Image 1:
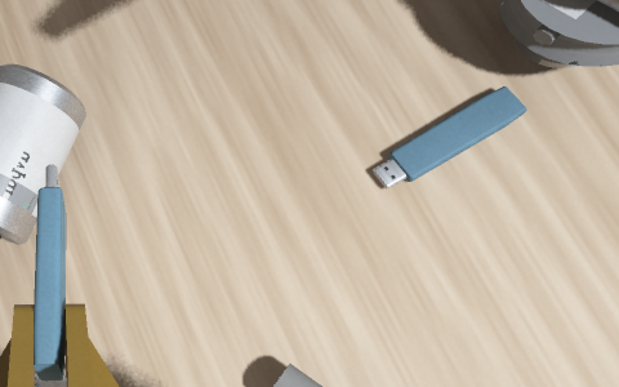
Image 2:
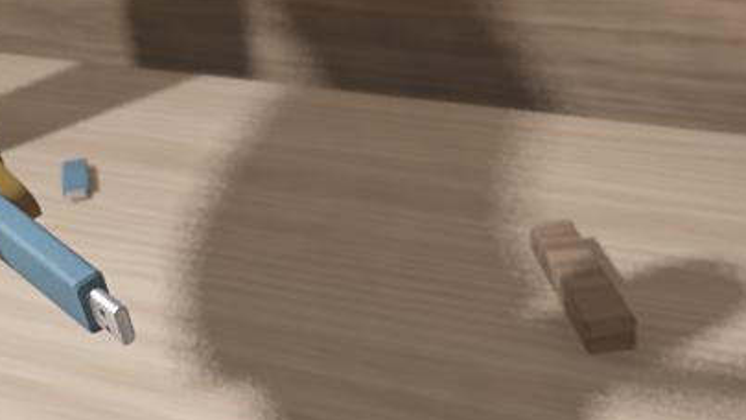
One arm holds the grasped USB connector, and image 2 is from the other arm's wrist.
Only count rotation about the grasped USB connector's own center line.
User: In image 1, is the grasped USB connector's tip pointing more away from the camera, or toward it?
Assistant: Away
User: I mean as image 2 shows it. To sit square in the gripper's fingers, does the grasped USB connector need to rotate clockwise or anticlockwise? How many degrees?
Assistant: Anticlockwise, 6°
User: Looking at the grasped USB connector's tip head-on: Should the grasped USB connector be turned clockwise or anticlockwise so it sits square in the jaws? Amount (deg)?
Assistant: Anticlockwise, 6°
